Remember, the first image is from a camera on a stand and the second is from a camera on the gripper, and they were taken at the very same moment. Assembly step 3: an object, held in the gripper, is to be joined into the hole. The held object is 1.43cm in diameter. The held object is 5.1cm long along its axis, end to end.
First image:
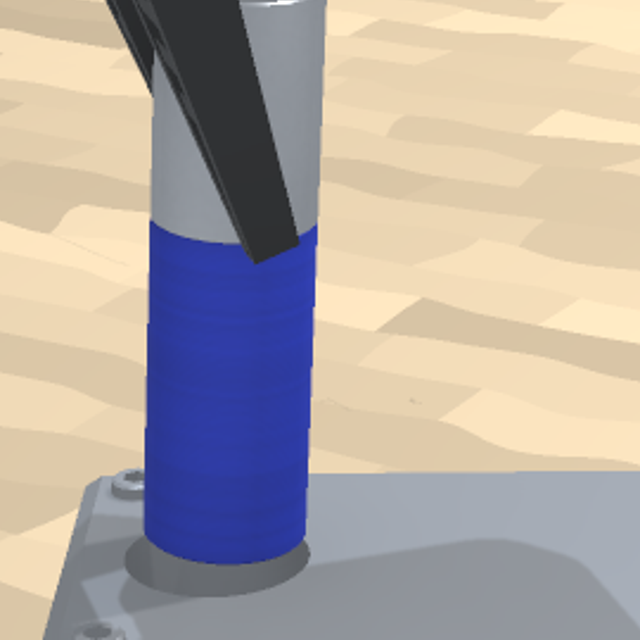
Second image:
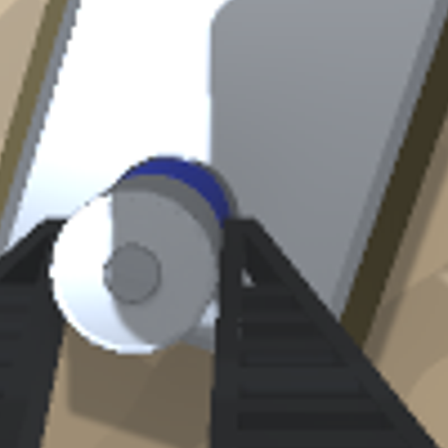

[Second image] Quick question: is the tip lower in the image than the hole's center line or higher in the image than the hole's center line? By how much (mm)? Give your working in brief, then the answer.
Tip at (169, 218), hole at (171, 222)
Gap along the axis ≈ 2.2 mm
Pushed straight in, it lands at (171, 216)
Its miss has a component of 6.2 px toward the top of the picture
Scale that way ≈ 8.3 px/mm
Offset = 6.2 / 8.3 = 0.7 mm
Final answer: Higher, 0.7 mm
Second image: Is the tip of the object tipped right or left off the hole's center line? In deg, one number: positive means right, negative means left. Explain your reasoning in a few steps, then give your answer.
Tip at (169, 218)
50 mm back along its center line: (132, 273)
If it were straight, that would be at (118, 309)
The difference has a component of 14.5 px right
At about 11.62 px/mm, that's 14.5 / 11.62 = 1.2 mm
Its tail end leans asin(1.2 / 50) = 1° that way, so its tip points left
Final answer: -1
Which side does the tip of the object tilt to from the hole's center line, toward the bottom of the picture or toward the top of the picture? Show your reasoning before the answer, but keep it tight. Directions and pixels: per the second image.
Tip at (169, 218)
50 mm back along its center line: (132, 273)
If it were straight, that would be at (118, 309)
The difference has a component of 35.7 px toward the top of the picture
At about 11.41 px/mm, that's 35.7 / 11.41 = 3.1 mm
Its tail end leans asin(3.1 / 50) = 4° that way, so its tip points toward the bottom of the picture
Final answer: Down
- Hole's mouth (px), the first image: (217, 556)
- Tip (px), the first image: (224, 532)
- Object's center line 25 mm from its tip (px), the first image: (232, 262)
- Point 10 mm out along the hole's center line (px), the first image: (212, 450)
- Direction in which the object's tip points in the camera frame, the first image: [-0.03, 0.96, 0.28]
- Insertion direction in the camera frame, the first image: [0.03, 0.96, 0.28]
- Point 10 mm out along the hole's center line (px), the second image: (164, 236)
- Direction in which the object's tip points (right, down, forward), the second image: [0.00, -0.12, 0.99]
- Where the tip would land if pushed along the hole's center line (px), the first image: (225, 554)
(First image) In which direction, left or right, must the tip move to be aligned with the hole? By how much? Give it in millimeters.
Left, 0.7 mm
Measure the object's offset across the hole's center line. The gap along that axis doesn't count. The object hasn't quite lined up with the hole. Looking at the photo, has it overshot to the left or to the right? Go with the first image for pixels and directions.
It has overshot to the right.
